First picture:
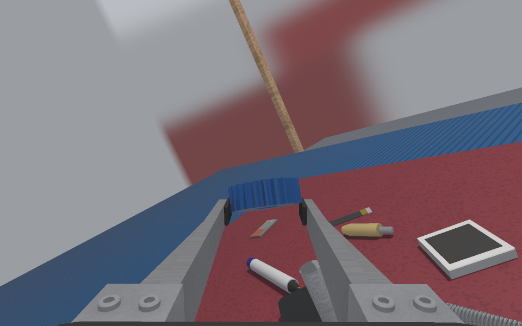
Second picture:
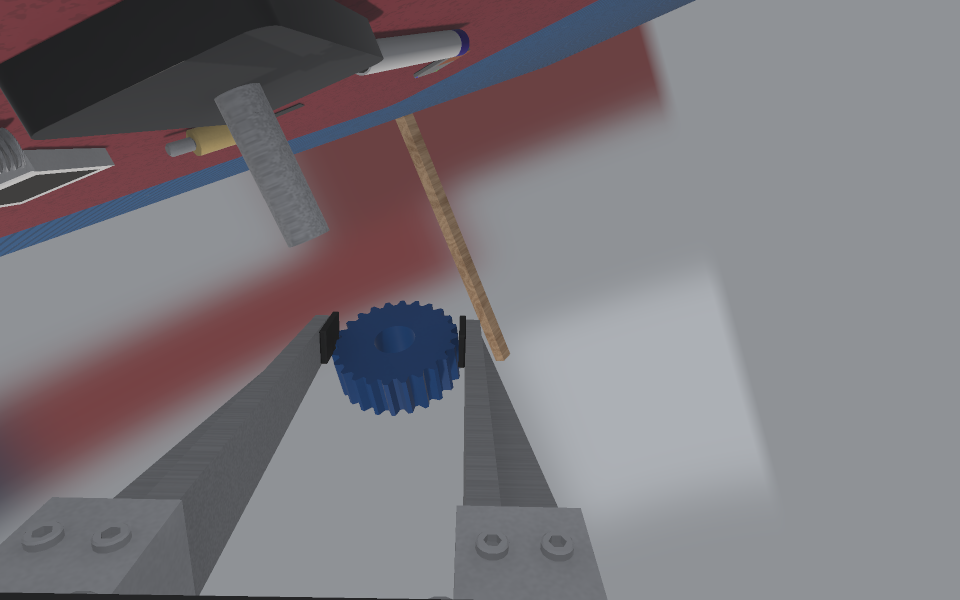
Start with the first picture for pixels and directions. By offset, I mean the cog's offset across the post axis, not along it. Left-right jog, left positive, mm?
-7.5 mm

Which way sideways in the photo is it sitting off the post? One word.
left

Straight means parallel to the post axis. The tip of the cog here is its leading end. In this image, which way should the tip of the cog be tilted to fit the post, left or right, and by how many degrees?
Right, 17 degrees

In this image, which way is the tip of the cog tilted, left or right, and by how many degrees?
Left, 17 degrees

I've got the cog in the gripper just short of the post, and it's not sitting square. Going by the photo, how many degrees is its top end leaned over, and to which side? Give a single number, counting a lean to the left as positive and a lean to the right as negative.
-17°

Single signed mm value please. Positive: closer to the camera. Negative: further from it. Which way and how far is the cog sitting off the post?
-5.8

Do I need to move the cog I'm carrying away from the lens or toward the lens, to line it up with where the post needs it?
I need to move it toward the lens.

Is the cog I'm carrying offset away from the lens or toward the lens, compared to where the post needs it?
It's offset away from the lens.

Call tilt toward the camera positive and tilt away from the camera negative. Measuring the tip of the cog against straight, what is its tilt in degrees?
+19°
